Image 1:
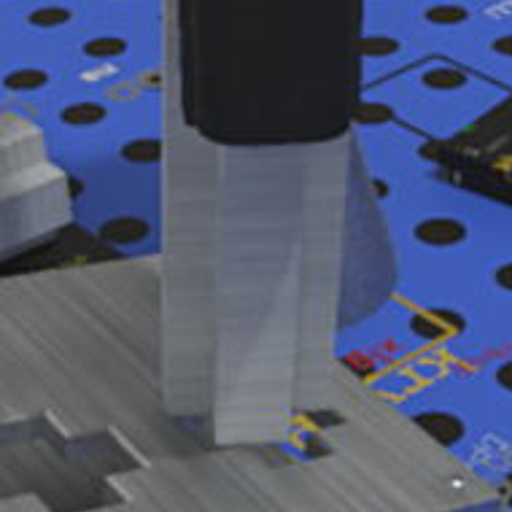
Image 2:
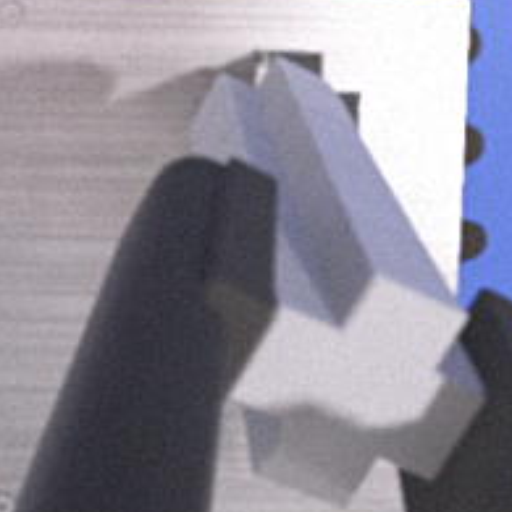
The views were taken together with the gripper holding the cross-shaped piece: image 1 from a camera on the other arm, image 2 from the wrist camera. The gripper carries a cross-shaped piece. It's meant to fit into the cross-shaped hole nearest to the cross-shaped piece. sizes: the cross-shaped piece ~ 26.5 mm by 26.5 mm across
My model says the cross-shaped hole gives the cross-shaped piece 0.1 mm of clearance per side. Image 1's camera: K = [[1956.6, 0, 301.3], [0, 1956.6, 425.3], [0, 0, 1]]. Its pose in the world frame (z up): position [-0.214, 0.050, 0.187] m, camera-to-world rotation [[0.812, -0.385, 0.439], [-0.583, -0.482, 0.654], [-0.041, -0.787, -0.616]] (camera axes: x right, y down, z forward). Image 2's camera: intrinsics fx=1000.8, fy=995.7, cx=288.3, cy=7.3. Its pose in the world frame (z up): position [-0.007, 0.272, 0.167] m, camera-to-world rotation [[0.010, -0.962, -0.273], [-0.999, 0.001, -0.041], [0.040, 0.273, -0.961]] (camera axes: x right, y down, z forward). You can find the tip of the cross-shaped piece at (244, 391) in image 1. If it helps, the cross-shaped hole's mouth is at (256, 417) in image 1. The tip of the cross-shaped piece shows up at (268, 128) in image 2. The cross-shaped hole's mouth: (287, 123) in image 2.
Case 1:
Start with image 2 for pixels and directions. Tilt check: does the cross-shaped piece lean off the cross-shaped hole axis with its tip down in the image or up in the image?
Up
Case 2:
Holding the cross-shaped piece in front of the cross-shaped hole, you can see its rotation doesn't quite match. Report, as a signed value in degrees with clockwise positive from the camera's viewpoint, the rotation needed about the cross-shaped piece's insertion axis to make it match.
-27 degrees
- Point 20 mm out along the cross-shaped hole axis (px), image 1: (274, 309)
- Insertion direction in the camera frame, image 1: [-0.15, 0.85, 0.50]
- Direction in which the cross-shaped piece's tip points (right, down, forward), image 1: [-0.05, 0.75, 0.66]
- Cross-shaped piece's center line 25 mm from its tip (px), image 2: (286, 182)
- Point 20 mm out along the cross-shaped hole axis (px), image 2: (292, 142)
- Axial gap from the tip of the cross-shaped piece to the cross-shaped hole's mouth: 3.1 mm
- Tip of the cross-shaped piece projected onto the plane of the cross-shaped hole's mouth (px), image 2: (267, 125)
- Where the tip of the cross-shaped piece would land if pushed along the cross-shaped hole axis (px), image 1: (242, 407)
